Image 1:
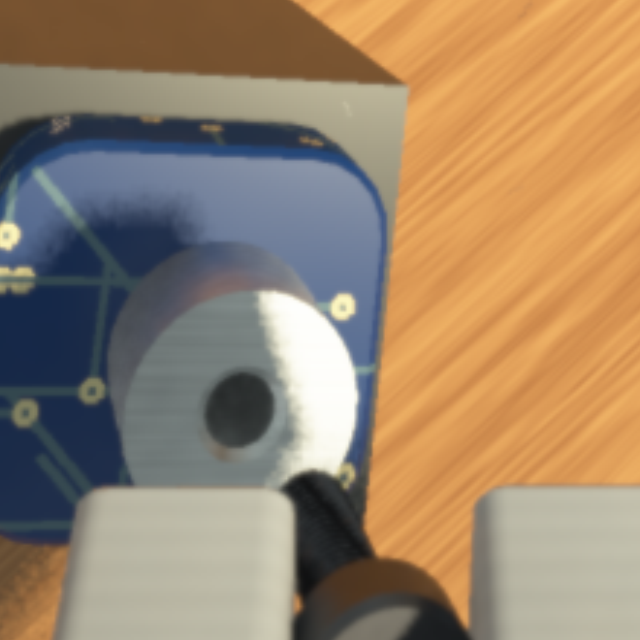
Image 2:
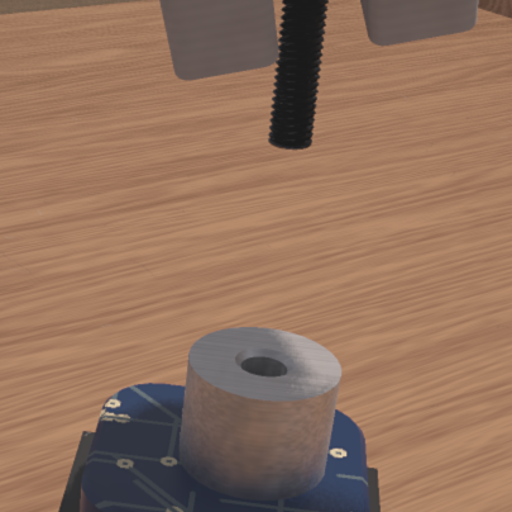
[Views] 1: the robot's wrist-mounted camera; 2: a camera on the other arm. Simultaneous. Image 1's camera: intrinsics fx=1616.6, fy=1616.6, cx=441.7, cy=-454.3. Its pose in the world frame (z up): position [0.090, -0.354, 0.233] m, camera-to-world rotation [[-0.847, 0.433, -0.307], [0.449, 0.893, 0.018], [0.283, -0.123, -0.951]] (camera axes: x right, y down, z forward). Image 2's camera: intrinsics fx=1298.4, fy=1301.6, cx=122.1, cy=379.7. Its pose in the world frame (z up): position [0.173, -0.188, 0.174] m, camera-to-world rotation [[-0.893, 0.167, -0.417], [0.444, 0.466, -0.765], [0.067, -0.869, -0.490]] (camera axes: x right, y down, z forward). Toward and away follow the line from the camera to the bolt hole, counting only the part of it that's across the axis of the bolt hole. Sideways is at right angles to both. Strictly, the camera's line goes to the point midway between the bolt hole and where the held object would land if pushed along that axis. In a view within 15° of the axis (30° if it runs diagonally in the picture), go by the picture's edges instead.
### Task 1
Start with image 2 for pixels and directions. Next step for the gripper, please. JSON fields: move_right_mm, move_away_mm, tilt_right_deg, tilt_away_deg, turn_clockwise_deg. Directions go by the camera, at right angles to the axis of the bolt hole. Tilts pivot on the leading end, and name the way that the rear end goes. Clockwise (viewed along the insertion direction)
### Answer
{"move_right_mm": 0.6, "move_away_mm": -3.7, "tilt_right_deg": 1, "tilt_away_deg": -1, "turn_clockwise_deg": 0}
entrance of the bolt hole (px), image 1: x=241, y=414
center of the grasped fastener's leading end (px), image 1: x=309, y=509
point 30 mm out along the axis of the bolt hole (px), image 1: x=325, y=611
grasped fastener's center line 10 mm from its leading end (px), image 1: x=341, y=585
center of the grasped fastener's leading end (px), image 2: x=289, y=143
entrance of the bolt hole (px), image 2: x=264, y=362
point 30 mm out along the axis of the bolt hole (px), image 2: x=298, y=114
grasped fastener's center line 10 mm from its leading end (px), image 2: x=299, y=52
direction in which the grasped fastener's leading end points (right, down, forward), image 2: [-0.05, 0.88, 0.47]
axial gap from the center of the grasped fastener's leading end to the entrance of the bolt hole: 0.026 m
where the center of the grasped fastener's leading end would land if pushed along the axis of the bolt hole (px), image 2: x=262, y=347
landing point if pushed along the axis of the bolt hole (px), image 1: x=241, y=362
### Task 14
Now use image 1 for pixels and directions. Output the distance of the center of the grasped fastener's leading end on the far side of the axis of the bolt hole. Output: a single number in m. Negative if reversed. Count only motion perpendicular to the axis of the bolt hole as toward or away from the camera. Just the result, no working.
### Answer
-0.003
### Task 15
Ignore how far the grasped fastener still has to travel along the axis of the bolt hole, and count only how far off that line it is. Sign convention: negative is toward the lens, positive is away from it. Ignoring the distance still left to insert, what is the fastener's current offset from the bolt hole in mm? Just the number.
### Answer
-3
